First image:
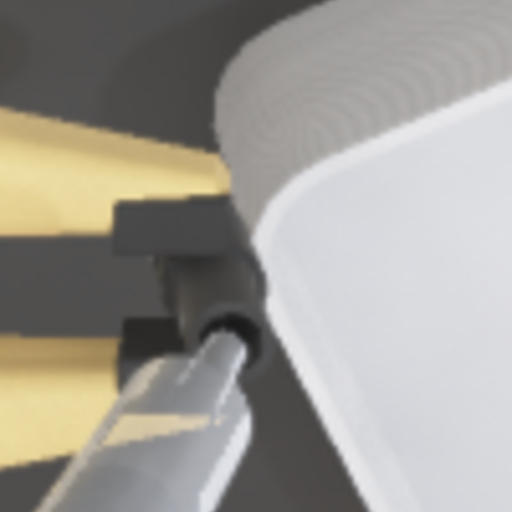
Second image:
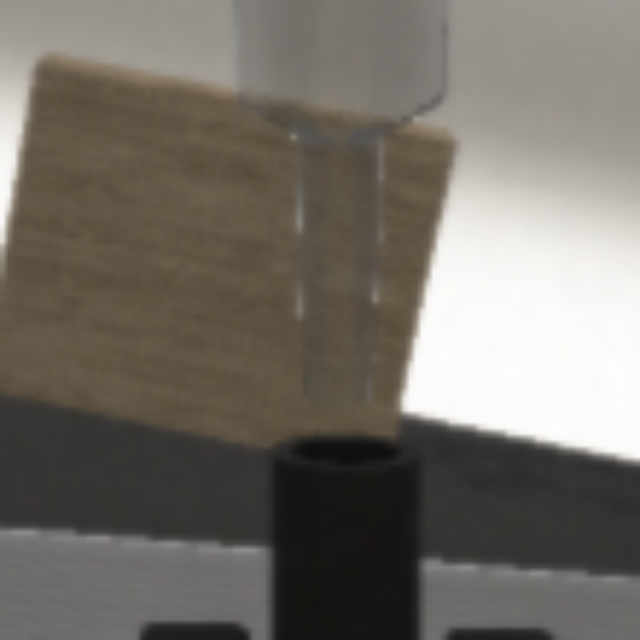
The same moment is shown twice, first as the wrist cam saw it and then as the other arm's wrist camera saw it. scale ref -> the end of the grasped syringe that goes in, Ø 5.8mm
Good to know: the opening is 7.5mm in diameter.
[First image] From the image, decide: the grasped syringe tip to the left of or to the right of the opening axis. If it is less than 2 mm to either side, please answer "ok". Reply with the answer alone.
ok
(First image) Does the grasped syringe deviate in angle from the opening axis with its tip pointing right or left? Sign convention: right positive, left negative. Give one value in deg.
+15.6
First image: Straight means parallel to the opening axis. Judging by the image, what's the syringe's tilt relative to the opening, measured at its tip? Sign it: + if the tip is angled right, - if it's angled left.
15.6°
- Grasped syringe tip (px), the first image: (225, 350)
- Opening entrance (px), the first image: (231, 343)
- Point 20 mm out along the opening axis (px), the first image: (250, 404)
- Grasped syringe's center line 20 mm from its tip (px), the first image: (189, 409)
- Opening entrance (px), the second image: (345, 451)
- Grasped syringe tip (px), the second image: (337, 393)
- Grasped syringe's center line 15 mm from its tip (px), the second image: (339, 190)
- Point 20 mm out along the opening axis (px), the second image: (346, 160)
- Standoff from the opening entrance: 4.2 mm
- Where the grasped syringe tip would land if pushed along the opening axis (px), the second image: (337, 454)
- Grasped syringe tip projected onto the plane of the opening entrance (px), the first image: (221, 338)
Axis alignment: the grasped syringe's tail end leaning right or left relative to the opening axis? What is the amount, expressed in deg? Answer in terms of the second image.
Right, 0.4°
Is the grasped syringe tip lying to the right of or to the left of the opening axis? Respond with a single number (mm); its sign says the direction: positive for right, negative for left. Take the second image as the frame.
-0.6
